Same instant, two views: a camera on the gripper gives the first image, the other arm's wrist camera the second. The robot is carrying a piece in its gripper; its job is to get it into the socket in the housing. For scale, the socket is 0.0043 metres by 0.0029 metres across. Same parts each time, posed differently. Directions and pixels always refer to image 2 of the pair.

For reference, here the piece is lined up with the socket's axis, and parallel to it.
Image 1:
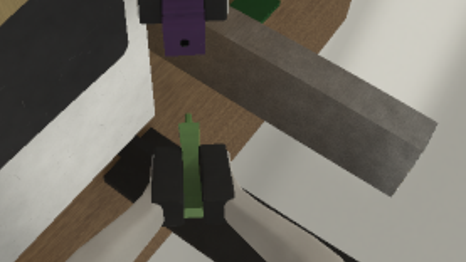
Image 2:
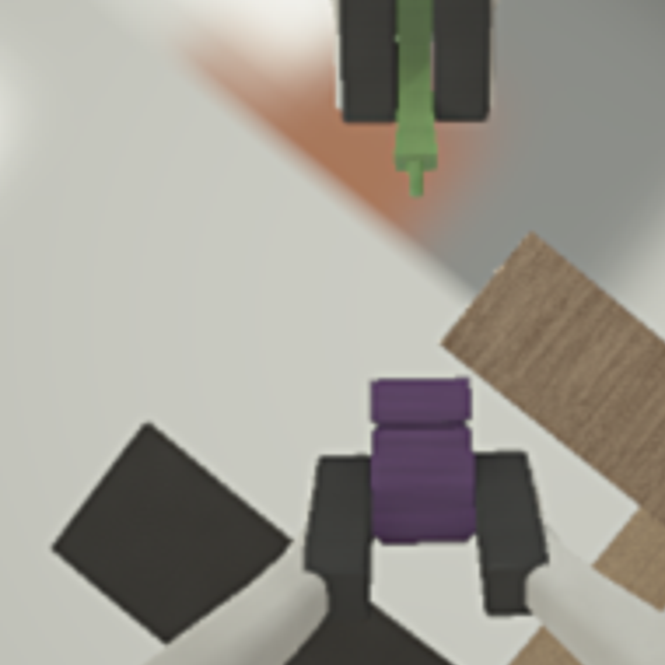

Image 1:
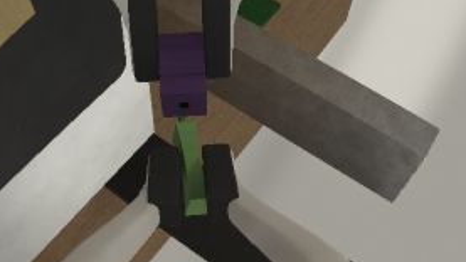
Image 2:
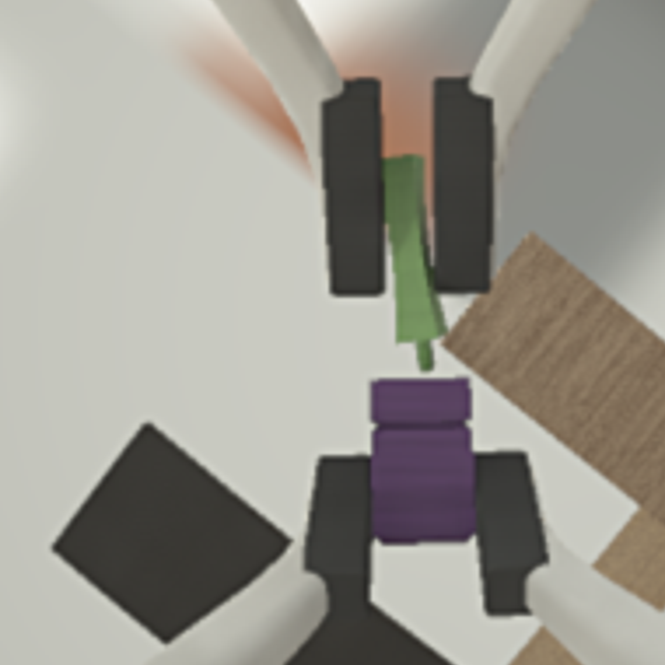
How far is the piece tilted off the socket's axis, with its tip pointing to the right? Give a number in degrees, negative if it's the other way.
6.7
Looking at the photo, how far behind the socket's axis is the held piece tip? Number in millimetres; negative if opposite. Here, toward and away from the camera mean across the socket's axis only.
5.8
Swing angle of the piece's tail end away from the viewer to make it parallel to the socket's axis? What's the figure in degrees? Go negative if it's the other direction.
9.9
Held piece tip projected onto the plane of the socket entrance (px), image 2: (427, 382)

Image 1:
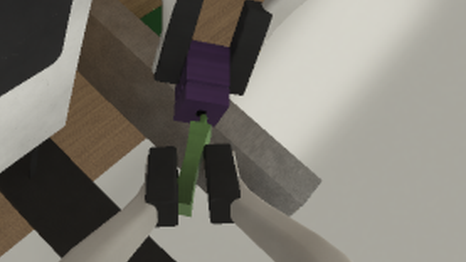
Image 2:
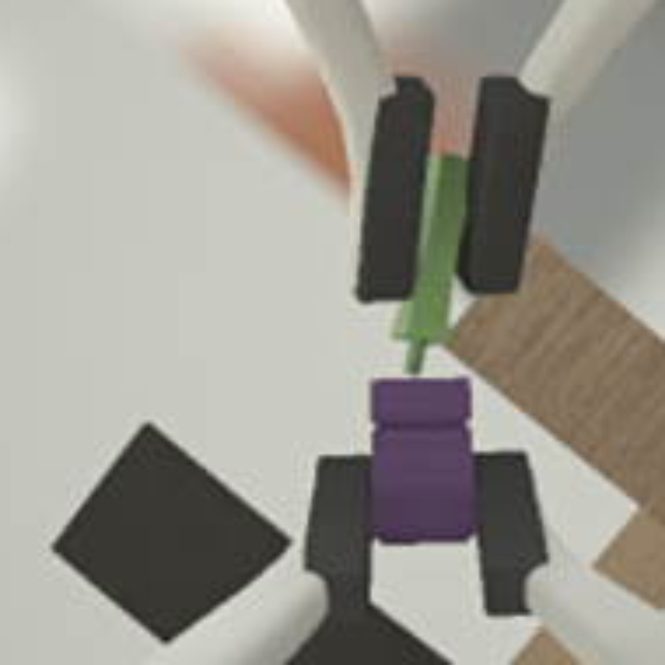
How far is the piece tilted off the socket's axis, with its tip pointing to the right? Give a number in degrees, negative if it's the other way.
-11.9
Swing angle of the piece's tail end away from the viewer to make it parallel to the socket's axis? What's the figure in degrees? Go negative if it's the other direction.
-0.2
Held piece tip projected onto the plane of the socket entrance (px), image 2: (412, 381)

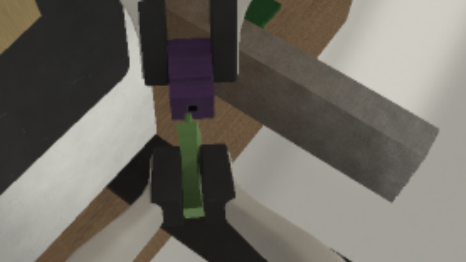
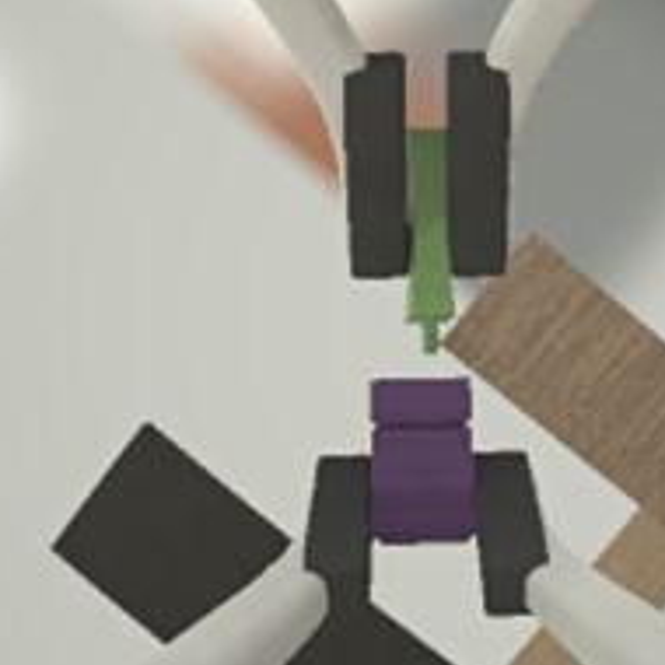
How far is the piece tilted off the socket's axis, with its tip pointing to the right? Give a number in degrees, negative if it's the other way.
0.0
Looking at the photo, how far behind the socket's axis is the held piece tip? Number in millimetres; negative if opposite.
-2.9
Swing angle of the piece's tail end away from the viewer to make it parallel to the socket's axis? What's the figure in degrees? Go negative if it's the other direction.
0.0
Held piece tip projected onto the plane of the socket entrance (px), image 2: (430, 379)

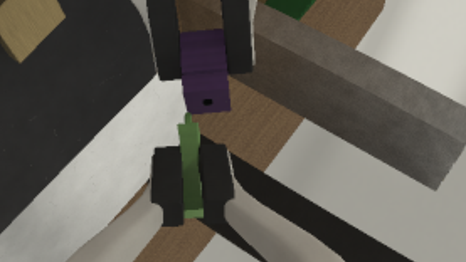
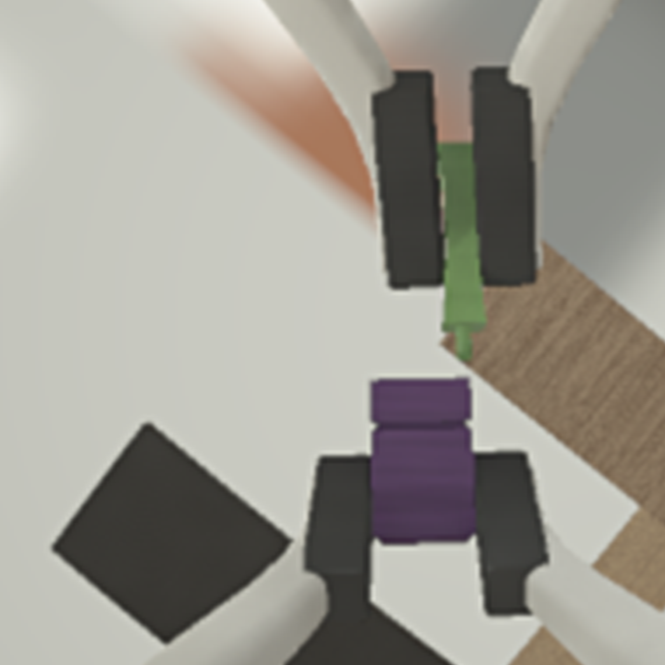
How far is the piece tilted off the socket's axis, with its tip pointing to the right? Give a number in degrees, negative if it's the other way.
0.0
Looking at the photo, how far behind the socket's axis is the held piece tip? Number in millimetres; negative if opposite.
1.9
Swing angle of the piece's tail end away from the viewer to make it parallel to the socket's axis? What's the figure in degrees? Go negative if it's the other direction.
-2.2
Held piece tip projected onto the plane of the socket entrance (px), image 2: (464, 380)

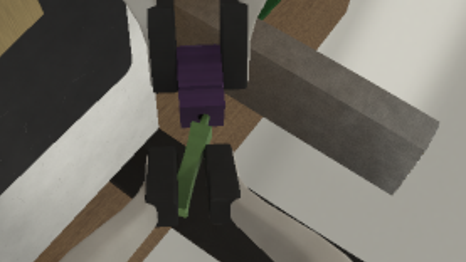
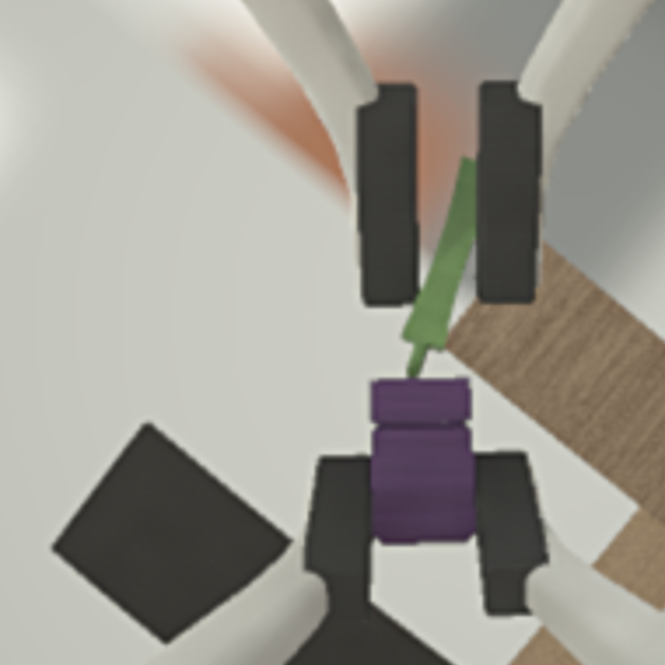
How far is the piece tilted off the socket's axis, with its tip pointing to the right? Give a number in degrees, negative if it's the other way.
-19.7
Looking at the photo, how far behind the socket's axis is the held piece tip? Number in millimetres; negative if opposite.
-1.9
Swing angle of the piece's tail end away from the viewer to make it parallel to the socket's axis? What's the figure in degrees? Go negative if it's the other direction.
-1.0
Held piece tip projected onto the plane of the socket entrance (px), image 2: (411, 380)
